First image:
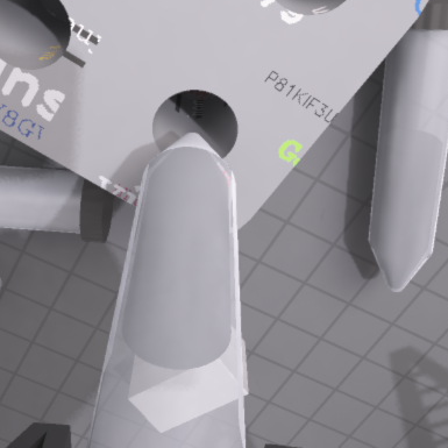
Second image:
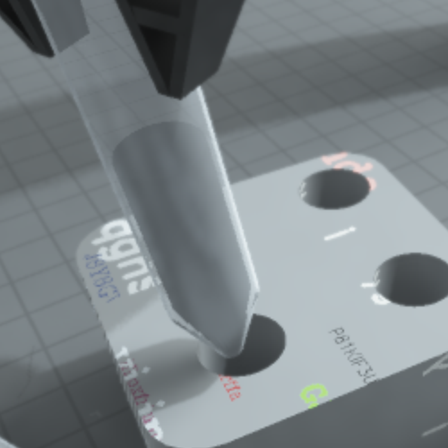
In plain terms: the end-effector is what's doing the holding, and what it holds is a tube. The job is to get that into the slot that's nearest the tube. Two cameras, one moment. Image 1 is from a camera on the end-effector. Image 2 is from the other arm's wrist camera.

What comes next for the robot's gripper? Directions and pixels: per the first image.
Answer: Swing the tube's tail end 6° toward the viewer, pivoting on its tip. Shift the tube 0.0024 m toward the viewer. Then guide it straight in.
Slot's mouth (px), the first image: [195, 129]
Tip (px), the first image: [192, 141]
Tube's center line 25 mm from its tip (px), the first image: [185, 224]
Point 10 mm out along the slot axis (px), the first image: [193, 152]
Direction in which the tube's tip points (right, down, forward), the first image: [0.05, -0.47, 0.88]
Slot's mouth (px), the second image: [241, 343]
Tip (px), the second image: [231, 349]
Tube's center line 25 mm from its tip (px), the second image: [196, 253]
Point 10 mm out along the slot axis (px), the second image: [233, 305]
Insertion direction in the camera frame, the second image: [0.04, 0.73, 0.69]
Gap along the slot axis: 0.0004 m
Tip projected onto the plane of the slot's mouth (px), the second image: [231, 350]
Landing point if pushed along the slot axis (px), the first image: [192, 140]
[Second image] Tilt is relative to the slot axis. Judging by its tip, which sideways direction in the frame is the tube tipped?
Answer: Right
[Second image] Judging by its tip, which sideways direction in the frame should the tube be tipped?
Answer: Left
